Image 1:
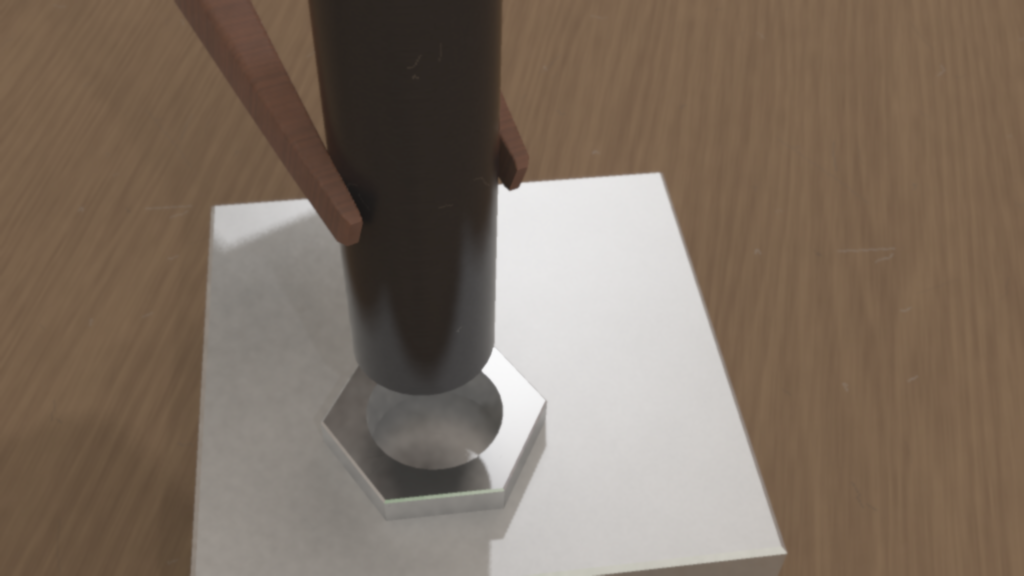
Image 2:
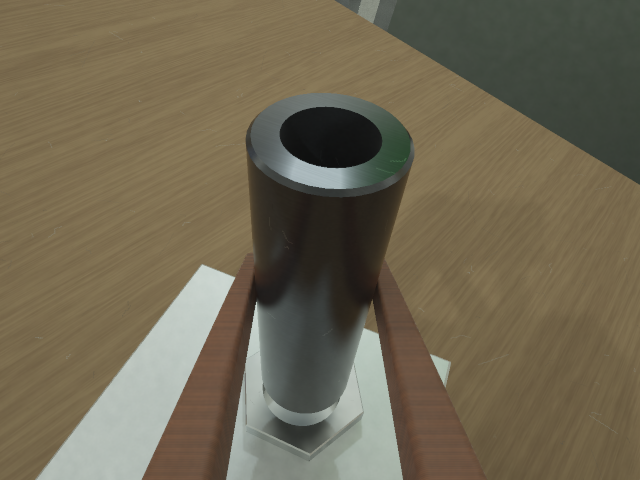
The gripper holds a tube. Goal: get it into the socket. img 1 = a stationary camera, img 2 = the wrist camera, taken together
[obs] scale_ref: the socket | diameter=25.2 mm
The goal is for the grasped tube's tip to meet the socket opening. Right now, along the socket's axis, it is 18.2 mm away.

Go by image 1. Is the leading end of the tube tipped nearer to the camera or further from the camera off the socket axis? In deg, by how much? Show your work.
If it were straight, the tube would be seen about 39° from end-on
It's seen about 39° from end-on
Its tail end leans 39 - 39 = 0°
Answer: 0°

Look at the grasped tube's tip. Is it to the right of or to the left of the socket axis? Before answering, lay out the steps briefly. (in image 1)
Leading end at (423, 337), socket at (435, 410)
Gap along the axis ≈ 18.2 mm
Pushed straight in, it lands at (426, 399)
Its miss has a component of 7.8 px to the left
Scale that way ≈ 5.43 px/mm
Offset = 7.8 / 5.43 = 1.4 mm
Answer: Left

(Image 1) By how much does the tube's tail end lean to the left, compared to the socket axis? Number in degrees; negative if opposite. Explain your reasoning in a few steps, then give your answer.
Leading end at (423, 337)
50 mm back along its center line: (412, 113)
If it were straight, that would be at (412, 113)
The difference has a component of 0.0 px to the left
At about 7.17 px/mm, that's 0.0 / 7.17 = 0.0 mm
Its tail end leans asin(0.0 / 50) = 0° that way
Answer: 0

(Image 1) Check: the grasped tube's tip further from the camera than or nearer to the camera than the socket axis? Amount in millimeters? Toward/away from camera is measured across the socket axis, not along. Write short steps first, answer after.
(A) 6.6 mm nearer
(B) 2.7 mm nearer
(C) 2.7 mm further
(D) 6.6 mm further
Image 1: leading end at (423, 337), socket at (435, 410)
Image 2: leading end at (305, 369), socket at (302, 385)
Let g be the gap along the axis, d the offset away from image 1's camera, and s the offset to the right in image 1
s ≈ -1.4 mm
In image 1 it looks 12.7 mm out along the axis: 0.58 g + 0.82 d = 12.7
In image 2 it looks 4.3 mm out along the axis: 0.39 g - 0.86 d + 0.33 s = 4.3
Solving: g = 18.1 mm, d = 2.7 mm
Answer: C
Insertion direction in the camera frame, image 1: [-0.03, 0.66, 0.75]
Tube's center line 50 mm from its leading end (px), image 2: (317, 258)
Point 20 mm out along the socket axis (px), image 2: (305, 356)
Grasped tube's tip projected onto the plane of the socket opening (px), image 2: (302, 394)

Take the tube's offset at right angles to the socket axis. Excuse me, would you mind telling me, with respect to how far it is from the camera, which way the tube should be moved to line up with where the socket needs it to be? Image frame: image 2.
Farther from the camera
